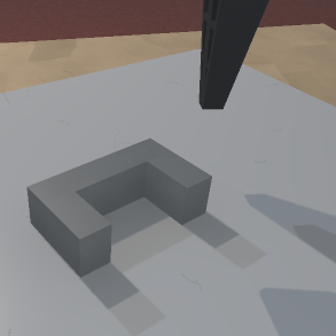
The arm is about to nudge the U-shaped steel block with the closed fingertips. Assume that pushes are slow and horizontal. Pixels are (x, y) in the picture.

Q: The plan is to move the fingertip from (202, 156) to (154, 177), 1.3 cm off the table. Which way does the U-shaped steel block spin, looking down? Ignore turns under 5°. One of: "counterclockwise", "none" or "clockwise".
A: none
